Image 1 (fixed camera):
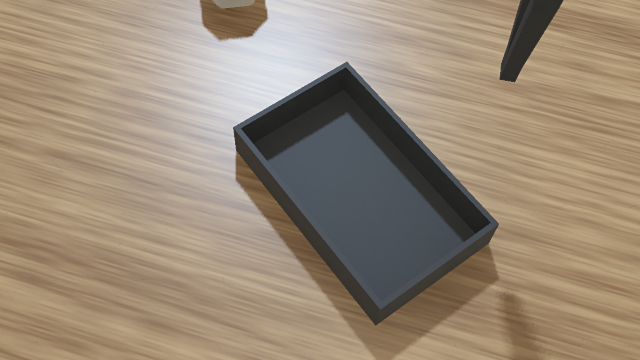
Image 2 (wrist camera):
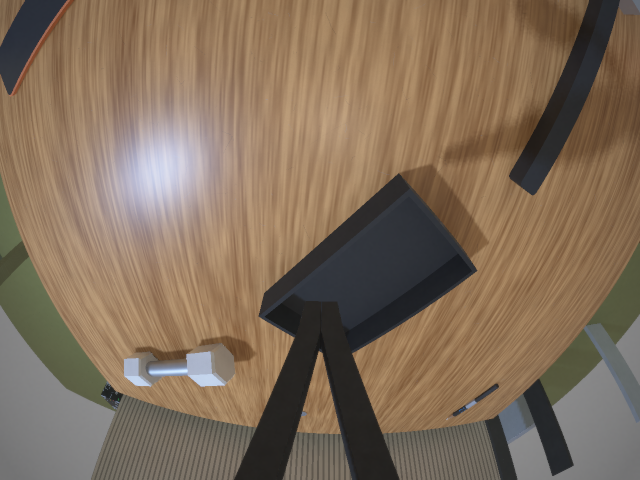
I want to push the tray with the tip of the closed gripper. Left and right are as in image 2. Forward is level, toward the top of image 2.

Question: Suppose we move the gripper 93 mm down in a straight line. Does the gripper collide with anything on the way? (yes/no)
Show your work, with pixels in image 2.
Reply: Path of the gripper's tip: (321, 309) to (323, 210)
Height above the table: 121 mm to 29 mm
Nothing is in the way.
Answer: no
